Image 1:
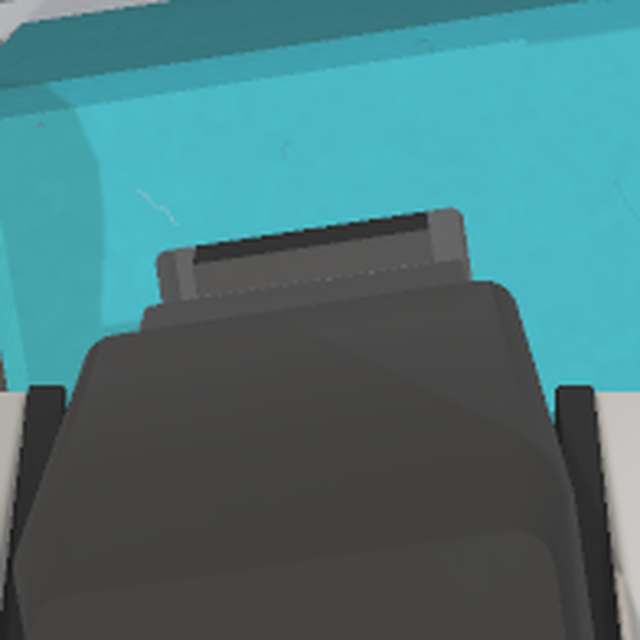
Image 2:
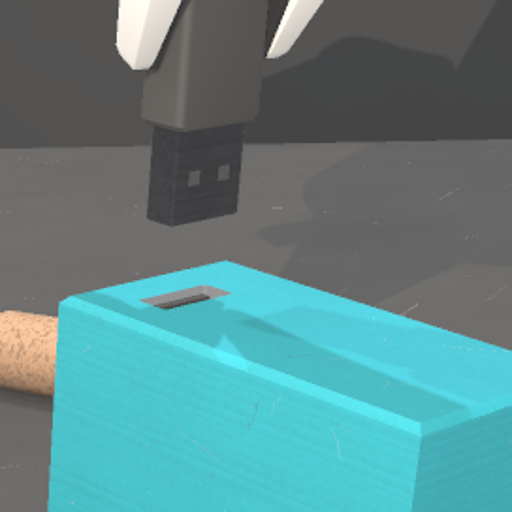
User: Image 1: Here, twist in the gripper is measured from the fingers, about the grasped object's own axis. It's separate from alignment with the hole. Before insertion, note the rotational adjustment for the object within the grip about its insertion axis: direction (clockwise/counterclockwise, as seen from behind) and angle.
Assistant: Clockwise, 9°
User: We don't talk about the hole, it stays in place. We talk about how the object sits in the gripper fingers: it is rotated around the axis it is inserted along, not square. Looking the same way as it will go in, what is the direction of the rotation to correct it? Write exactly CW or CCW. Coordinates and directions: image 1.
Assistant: CW
